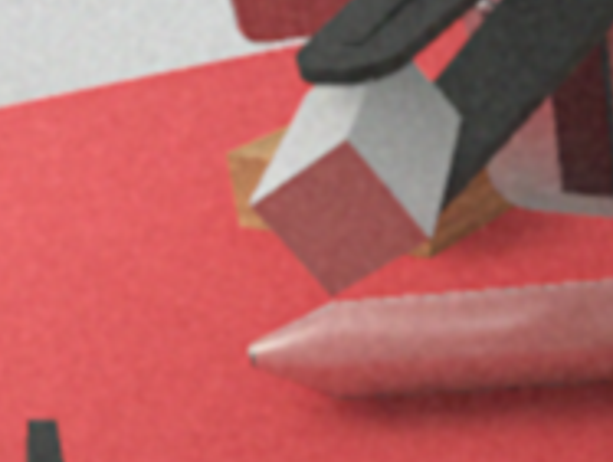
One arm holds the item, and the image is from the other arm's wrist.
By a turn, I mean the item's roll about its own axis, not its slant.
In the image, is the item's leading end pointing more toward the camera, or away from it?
toward
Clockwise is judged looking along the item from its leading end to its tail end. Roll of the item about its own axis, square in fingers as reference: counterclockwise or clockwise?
counterclockwise
